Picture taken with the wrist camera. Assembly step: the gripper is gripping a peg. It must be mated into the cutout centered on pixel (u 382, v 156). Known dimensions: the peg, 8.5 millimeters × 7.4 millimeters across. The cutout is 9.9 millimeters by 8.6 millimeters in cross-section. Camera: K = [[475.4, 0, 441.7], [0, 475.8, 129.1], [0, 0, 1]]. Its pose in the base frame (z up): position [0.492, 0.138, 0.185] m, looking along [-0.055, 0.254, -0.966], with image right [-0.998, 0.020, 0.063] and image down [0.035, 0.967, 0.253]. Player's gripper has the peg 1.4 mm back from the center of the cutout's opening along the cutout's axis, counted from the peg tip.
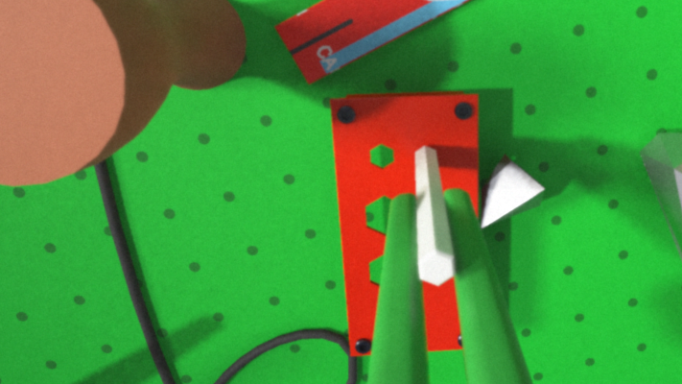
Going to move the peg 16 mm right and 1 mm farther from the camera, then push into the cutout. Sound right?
No. That move goes the wrong way. Twist the peg 4° clockwise, as seen from its back end. Shift the peg 16 mm left and 1 mm farther from the camera. Then slide it straight in.
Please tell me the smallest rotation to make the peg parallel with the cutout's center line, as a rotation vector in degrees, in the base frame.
[0, 0, 0]
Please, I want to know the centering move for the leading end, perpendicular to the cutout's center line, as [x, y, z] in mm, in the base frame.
[15.9, 0.0, 0.0]
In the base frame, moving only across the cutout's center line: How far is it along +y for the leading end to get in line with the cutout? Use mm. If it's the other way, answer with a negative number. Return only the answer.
0
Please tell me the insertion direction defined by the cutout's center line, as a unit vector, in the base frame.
[0.00, 0.00, -1.00]
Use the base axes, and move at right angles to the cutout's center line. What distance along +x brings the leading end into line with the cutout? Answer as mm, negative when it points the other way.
16
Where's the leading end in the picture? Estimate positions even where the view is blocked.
x=425, y=156
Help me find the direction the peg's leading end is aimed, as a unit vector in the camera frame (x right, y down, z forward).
[-0.06, -0.26, 0.96]
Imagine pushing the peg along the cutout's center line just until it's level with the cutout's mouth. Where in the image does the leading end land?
x=425, y=155
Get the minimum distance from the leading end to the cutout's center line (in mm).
16
